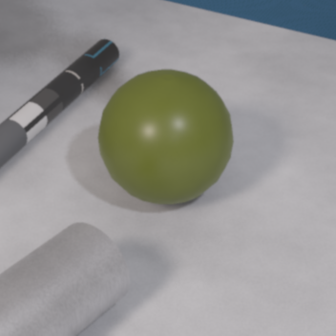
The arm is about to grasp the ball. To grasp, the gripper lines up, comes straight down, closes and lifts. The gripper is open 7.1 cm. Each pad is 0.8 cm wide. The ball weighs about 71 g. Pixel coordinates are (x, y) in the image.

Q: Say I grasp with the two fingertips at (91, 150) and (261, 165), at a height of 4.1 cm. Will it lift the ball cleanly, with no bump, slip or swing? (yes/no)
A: no
